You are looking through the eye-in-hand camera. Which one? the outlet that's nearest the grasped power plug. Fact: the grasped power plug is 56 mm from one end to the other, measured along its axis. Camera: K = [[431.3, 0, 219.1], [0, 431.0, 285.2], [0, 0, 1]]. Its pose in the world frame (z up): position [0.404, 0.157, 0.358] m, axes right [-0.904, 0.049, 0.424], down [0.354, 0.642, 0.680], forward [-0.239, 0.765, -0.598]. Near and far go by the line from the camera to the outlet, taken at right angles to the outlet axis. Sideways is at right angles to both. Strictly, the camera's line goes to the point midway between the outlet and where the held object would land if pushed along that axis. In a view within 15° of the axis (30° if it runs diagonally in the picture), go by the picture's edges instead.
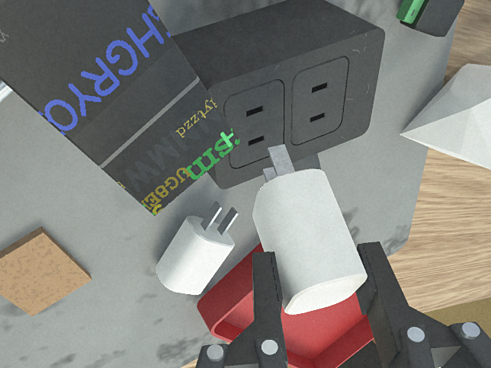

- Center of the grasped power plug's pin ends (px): (272, 157)
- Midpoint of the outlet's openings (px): (256, 126)
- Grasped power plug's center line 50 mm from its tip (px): (318, 279)
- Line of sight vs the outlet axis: 40.5 degrees
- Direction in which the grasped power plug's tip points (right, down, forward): [-0.26, -0.91, 0.32]
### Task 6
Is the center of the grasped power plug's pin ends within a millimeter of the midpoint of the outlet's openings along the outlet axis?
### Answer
No
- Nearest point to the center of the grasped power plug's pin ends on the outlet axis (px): (278, 148)
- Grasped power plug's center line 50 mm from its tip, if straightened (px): (355, 240)
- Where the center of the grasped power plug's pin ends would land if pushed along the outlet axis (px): (250, 135)
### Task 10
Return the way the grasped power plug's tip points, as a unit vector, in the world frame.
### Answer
[-0.16, -0.35, -0.92]
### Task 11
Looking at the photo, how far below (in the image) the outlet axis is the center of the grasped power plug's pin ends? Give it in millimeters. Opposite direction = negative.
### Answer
+3.6
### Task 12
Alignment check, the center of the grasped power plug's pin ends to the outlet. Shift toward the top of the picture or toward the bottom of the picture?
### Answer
Up
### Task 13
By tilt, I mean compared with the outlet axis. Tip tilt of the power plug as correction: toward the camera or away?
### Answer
As correction, the tip should be tilted 10.7° away from the camera.
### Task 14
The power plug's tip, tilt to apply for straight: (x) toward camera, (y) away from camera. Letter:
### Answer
y
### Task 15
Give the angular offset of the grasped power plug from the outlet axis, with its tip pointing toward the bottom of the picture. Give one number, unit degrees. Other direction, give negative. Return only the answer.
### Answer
-20.3
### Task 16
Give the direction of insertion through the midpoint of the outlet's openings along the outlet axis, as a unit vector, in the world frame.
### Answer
[0.00, 0.00, -1.00]
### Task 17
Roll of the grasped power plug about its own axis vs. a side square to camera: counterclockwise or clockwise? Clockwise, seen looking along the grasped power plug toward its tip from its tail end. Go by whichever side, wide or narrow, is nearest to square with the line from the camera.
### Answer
Clockwise
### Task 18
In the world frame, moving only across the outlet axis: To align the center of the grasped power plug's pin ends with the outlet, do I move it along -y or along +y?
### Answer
-y
